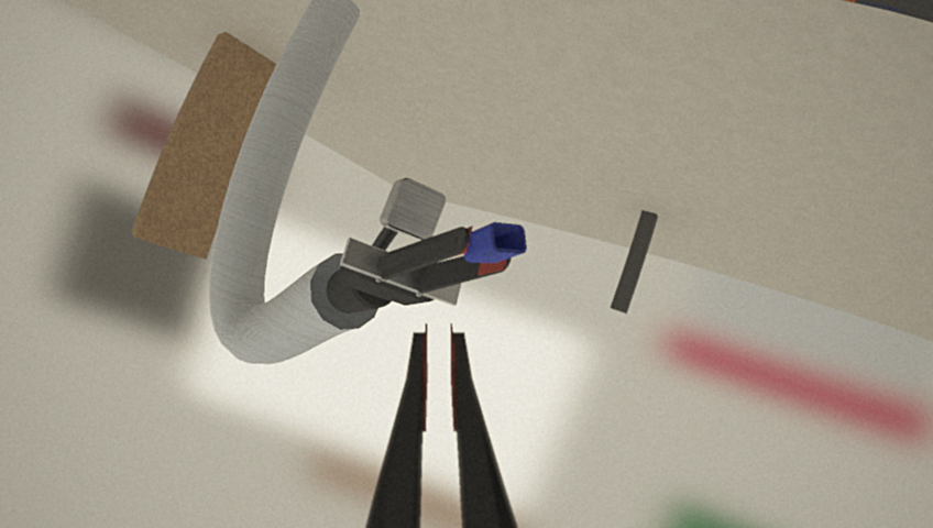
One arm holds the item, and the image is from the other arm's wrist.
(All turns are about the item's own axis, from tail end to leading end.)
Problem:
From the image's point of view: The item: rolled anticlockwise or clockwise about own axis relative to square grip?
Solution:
Anticlockwise

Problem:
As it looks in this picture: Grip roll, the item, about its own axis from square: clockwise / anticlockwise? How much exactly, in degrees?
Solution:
Anticlockwise, 18°

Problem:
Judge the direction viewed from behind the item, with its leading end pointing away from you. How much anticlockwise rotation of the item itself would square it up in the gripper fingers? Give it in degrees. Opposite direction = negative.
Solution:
18
